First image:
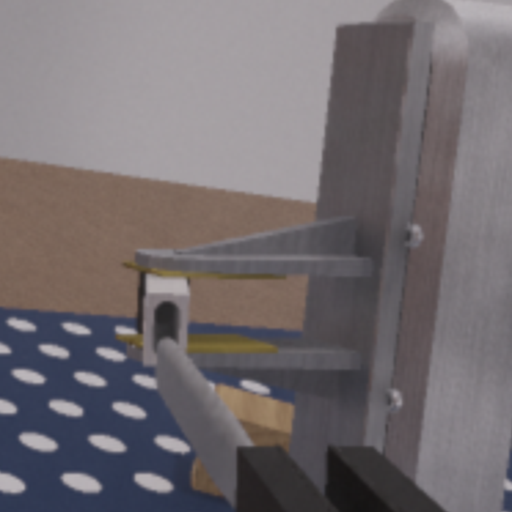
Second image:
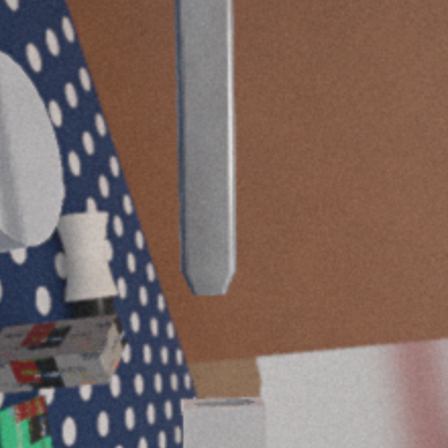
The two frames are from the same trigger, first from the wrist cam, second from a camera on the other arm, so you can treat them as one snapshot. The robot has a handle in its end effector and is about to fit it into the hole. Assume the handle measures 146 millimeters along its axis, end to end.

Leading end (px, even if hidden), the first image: (163, 361)
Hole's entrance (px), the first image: (166, 330)
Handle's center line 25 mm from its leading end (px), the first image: (188, 397)
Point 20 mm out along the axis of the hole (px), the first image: (168, 352)
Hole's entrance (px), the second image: (223, 402)
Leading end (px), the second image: (209, 293)
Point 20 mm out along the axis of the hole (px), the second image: (220, 281)
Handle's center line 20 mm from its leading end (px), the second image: (206, 171)
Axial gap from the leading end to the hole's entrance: 18.0 mm
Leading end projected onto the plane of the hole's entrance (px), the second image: (211, 402)
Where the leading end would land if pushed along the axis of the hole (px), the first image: (161, 340)
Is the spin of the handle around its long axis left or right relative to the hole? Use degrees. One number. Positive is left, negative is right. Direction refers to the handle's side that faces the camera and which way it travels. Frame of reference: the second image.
-2
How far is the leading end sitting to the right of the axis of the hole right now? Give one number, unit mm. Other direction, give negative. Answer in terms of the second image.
-1.9
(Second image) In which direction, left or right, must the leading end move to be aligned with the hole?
Right
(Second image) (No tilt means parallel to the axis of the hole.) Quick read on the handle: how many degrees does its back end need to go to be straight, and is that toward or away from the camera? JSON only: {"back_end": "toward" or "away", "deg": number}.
{"back_end": "away", "deg": 7}
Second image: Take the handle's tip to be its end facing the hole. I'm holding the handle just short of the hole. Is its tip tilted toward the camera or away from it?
Away from the camera.
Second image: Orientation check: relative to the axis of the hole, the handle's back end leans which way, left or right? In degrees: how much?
0°
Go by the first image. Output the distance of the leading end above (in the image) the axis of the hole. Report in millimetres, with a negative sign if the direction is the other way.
-1.9
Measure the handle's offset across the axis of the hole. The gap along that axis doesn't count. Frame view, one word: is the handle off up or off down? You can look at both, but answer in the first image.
down
